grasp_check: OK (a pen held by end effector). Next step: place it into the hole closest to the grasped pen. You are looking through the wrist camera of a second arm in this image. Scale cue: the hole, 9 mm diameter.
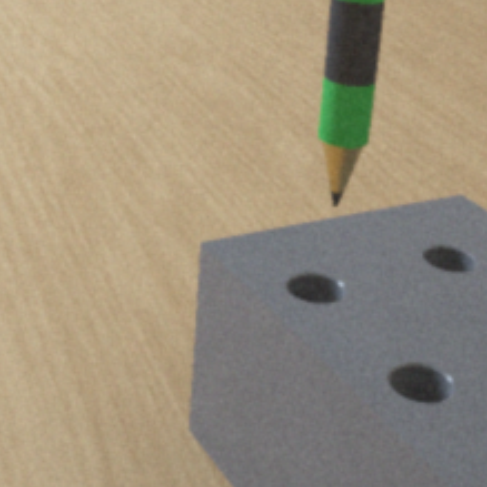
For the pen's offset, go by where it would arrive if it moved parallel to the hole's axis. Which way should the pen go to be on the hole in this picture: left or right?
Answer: left
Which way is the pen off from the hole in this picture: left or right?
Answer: right
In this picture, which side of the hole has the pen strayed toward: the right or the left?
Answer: It has strayed toward the right.
